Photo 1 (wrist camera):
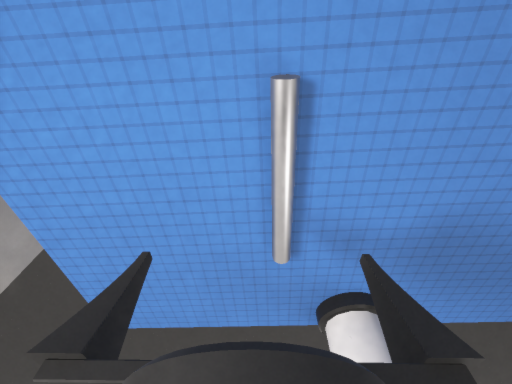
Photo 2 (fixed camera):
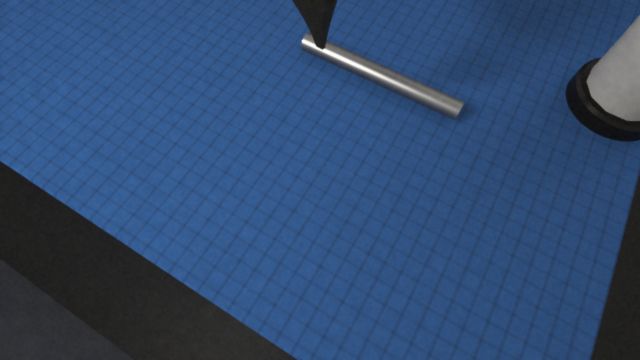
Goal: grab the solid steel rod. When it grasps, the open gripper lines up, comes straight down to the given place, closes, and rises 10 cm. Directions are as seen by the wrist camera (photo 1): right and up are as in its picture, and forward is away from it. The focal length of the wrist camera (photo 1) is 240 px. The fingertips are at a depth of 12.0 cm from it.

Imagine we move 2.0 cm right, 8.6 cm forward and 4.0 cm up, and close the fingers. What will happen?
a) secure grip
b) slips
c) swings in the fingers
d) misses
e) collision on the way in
a

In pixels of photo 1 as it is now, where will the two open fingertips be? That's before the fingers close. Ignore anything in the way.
(218, 182) and (340, 183)

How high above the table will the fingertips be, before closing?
0.6 cm

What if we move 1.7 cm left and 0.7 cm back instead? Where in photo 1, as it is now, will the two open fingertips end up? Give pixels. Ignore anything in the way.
(109, 258) and (331, 261)

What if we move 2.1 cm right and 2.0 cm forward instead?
(201, 245) and (380, 247)

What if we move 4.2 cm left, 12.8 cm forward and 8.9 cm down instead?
(164, 308) and (265, 309)

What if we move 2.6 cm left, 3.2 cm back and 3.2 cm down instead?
(42, 365) and (327, 368)

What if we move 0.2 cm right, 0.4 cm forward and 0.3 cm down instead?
(158, 259) and (361, 262)

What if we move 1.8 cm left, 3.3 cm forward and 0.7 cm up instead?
(145, 231) and (310, 232)

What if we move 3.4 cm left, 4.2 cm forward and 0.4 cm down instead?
(128, 244) and (283, 246)

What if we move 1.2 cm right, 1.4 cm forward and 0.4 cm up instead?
(184, 240) and (371, 242)
